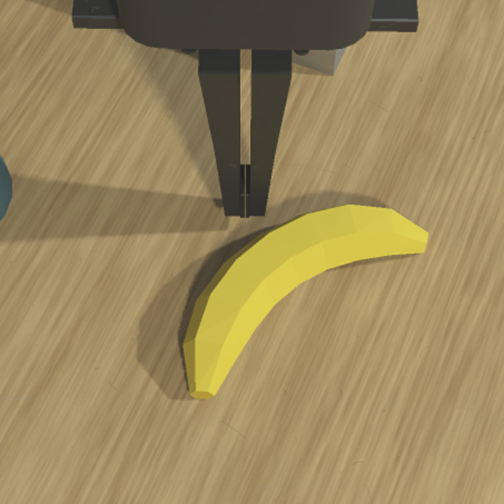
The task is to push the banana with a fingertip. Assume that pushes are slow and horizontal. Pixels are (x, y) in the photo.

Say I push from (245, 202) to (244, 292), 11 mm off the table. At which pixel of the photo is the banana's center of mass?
(288, 271)

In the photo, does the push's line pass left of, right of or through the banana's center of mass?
Left of it

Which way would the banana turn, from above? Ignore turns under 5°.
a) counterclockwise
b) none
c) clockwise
a
